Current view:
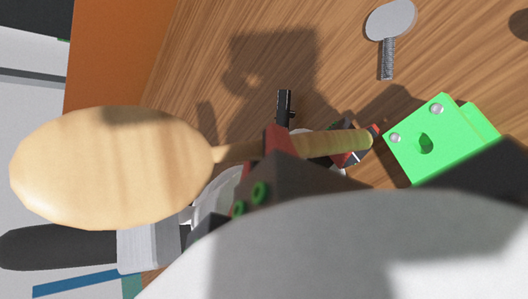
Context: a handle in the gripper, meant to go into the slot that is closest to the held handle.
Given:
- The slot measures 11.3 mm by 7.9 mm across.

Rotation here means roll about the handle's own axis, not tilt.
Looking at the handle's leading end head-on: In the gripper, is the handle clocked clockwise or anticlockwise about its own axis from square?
Anticlockwise
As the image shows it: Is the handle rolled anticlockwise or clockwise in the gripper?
Clockwise
